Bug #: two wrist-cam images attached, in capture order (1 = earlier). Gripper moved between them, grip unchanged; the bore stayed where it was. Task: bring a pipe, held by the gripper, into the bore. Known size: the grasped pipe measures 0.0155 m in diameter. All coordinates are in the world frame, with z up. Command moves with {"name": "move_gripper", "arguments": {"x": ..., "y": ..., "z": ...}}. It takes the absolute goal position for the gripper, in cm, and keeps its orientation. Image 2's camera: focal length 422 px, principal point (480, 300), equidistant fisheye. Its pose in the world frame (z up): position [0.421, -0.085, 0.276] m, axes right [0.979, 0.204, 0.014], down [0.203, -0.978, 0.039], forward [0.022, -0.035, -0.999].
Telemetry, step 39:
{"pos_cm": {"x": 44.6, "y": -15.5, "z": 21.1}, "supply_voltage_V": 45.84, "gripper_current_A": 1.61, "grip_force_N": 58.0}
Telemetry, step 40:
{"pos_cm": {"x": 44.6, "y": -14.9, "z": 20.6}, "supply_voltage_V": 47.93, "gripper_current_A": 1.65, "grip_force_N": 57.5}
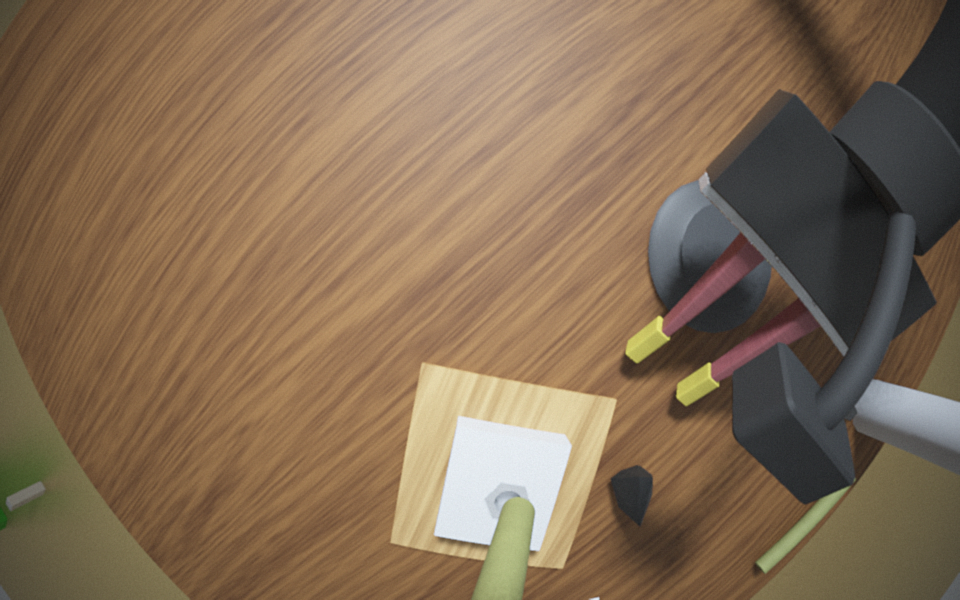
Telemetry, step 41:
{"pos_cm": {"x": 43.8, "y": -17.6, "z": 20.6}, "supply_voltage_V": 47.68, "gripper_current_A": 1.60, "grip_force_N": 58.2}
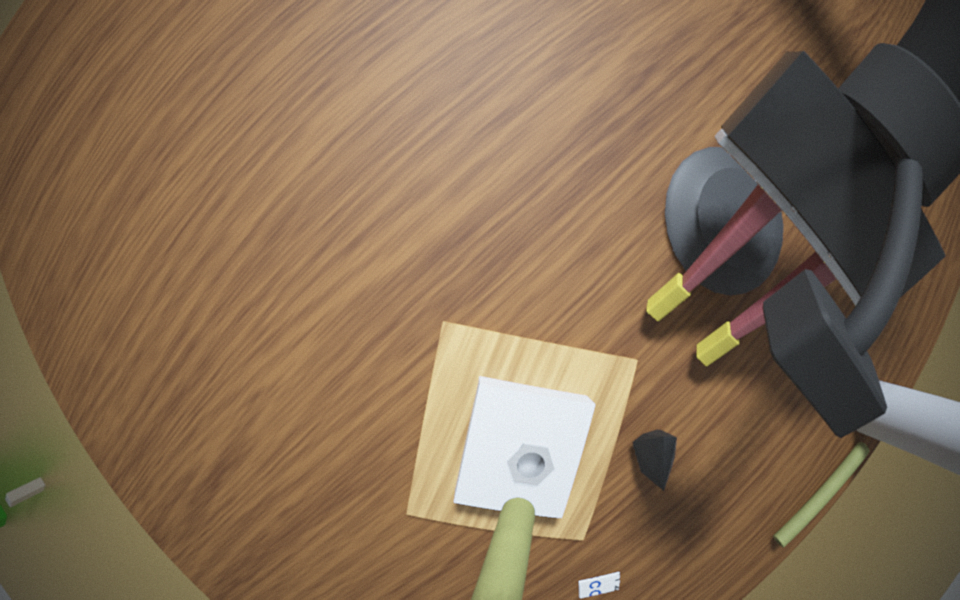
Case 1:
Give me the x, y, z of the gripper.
{"x": 43.8, "y": -17.6, "z": 20.6}
